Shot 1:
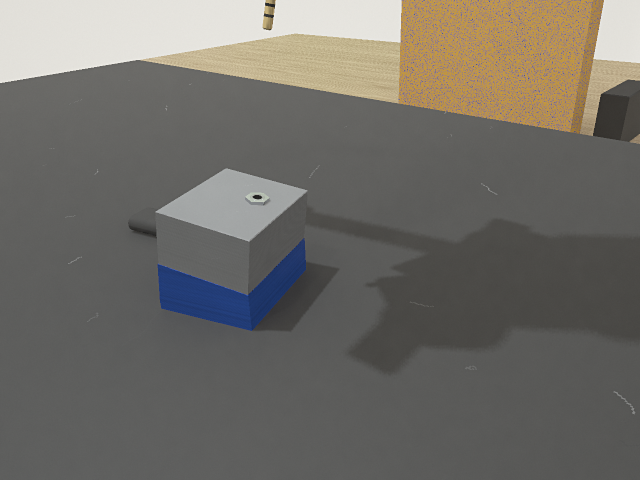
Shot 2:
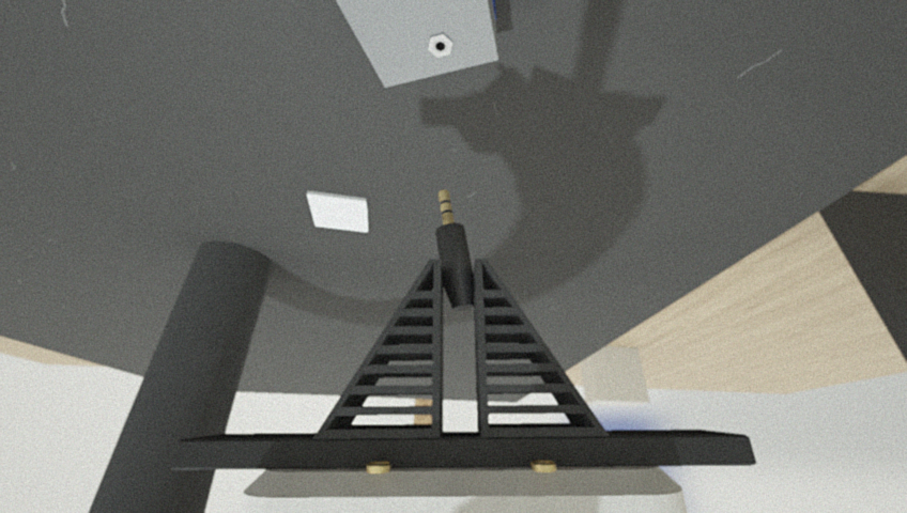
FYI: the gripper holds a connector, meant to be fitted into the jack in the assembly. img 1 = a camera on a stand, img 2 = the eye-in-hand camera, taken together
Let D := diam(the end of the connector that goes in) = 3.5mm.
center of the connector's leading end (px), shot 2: (443, 191)
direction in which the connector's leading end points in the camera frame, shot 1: [-0.17, 0.91, 0.38]
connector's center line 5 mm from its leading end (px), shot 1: (268, 14)
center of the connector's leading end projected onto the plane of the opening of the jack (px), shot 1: (259, 196)
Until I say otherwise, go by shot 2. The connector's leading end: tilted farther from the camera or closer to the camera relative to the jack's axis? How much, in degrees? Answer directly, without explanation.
1° farther
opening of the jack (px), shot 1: (257, 197)
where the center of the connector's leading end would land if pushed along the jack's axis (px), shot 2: (443, 46)
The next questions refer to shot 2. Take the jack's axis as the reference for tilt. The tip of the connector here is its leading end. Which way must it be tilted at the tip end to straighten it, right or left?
right
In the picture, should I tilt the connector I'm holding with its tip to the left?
No
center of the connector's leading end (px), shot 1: (267, 29)
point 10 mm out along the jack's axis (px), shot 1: (258, 174)
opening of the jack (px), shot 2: (440, 46)
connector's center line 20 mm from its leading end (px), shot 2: (452, 247)
